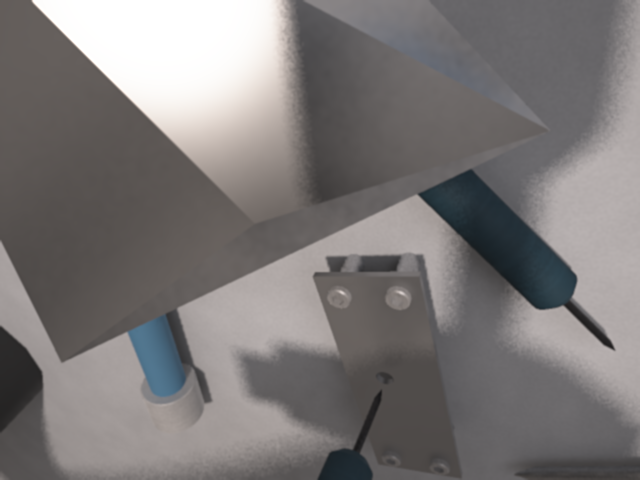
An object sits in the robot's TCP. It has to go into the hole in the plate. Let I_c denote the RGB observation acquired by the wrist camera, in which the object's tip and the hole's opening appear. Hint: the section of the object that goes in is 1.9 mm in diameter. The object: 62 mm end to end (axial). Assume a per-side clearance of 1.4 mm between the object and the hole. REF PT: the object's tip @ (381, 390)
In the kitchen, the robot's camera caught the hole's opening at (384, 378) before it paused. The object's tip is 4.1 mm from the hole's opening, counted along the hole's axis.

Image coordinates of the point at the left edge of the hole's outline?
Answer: (376, 375)
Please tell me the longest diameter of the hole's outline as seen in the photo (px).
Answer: 18
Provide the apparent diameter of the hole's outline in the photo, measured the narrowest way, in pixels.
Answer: 11
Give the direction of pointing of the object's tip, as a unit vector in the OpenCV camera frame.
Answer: [0.42, -0.62, 0.66]
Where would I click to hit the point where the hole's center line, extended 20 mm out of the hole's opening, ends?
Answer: (364, 447)
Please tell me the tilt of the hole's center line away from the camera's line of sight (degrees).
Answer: 53
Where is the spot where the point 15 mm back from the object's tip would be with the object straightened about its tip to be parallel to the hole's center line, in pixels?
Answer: (365, 442)
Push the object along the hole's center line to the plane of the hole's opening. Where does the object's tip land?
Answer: (385, 377)
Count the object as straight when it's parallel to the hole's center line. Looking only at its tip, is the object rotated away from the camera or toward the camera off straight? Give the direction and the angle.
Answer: Toward the camera, 6°
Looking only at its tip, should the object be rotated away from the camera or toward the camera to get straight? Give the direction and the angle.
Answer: Away from the camera, 6°
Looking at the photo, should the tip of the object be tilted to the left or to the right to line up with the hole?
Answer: To the left.
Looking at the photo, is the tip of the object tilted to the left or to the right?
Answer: To the right.
